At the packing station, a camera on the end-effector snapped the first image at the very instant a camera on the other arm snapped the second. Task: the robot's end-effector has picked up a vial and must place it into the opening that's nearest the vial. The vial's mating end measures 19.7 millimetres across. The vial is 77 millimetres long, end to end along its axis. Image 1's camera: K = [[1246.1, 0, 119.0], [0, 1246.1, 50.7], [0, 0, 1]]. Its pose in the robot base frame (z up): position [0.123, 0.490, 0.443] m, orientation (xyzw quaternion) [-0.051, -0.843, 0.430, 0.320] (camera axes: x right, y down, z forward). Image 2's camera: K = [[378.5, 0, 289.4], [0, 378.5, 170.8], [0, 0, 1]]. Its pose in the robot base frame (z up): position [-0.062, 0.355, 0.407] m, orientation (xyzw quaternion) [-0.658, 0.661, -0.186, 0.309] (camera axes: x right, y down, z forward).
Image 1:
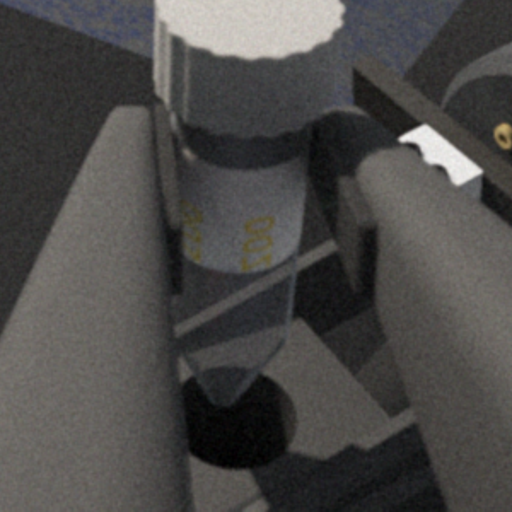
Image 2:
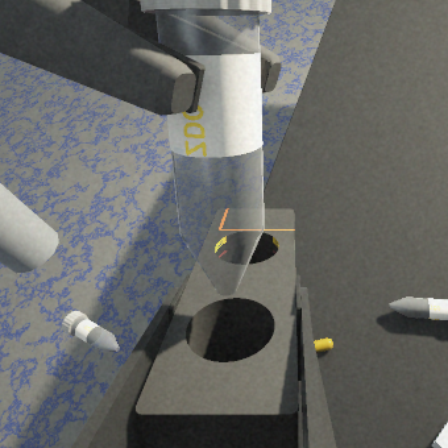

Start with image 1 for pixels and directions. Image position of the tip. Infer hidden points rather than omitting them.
x=222, y=394
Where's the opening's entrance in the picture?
x=232, y=415
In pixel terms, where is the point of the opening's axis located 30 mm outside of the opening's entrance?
x=242, y=292
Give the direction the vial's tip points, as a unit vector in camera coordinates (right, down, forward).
[0.00, 0.82, 0.57]
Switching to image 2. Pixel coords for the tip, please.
x=227, y=289
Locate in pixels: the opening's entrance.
x=231, y=326
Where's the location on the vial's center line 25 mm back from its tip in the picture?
x=221, y=199
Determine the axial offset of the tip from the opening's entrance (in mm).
8.7
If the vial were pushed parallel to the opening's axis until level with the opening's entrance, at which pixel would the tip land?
x=228, y=317
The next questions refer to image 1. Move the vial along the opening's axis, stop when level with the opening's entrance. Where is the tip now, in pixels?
x=219, y=427
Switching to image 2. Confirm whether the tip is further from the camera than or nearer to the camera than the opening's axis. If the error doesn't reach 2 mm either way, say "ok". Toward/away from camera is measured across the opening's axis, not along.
further
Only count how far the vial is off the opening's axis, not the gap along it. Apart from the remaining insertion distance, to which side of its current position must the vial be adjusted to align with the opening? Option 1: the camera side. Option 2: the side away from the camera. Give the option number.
1
